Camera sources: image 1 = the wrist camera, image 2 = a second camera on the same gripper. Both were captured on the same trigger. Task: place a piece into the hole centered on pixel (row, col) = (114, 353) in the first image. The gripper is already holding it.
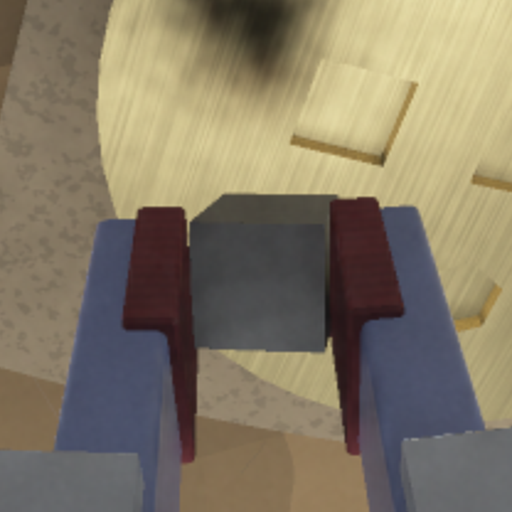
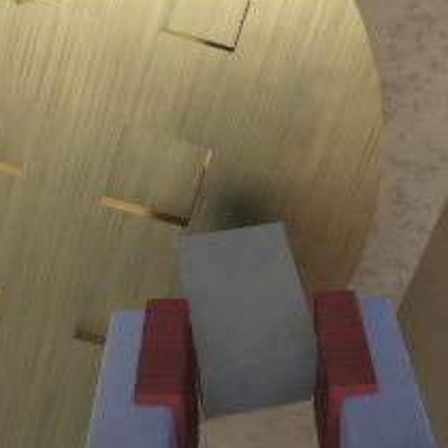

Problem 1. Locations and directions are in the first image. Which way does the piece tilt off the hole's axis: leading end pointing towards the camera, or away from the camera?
away
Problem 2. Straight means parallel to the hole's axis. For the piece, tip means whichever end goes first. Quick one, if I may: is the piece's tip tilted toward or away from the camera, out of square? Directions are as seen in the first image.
Away
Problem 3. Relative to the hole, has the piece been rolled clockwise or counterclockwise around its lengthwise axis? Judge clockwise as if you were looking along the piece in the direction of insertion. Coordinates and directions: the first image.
counterclockwise
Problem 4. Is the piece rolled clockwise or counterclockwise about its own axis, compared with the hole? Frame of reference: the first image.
counterclockwise
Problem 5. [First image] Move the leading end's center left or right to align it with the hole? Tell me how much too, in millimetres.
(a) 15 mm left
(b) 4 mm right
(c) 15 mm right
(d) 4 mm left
c
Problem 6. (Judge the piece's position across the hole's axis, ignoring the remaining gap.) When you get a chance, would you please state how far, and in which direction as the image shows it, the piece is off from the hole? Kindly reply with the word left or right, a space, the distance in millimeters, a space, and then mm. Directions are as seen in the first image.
left 15 mm
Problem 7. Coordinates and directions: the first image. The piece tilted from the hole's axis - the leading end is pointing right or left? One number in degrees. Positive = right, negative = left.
6
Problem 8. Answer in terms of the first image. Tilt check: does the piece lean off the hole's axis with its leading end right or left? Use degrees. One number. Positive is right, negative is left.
6
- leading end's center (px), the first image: (281, 249)
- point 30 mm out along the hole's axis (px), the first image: (374, 207)
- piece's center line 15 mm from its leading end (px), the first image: (266, 272)
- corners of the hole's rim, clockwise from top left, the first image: (321, 57), (419, 83), (383, 166), (289, 144)
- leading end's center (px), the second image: (229, 260)
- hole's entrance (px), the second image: (155, 177)
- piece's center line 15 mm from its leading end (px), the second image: (247, 337)
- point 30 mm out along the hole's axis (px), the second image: (143, 249)
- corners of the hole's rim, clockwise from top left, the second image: (122, 124), (212, 150), (186, 228), (100, 203)
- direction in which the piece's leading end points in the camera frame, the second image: [-0.21, -0.61, 0.76]
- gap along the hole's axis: 37 mm
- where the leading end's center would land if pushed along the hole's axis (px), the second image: (227, 168)
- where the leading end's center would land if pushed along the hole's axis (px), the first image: (272, 125)
